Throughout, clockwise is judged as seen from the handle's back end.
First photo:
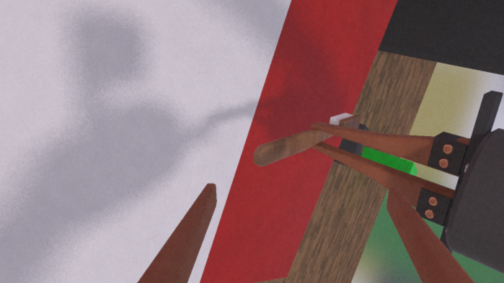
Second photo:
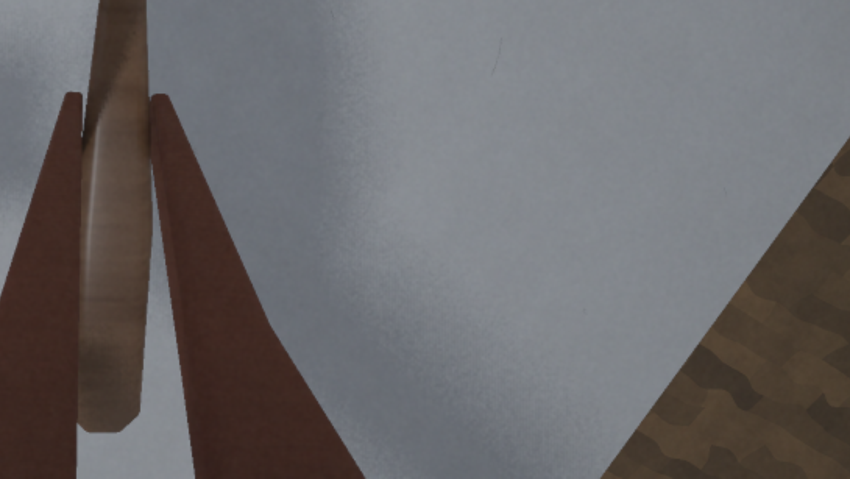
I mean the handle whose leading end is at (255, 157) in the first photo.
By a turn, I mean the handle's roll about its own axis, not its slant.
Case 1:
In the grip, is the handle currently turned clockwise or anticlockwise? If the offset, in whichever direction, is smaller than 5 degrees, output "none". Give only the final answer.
none
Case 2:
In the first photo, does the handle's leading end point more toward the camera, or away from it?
Toward
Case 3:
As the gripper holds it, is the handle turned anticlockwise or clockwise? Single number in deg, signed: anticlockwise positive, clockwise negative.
+2
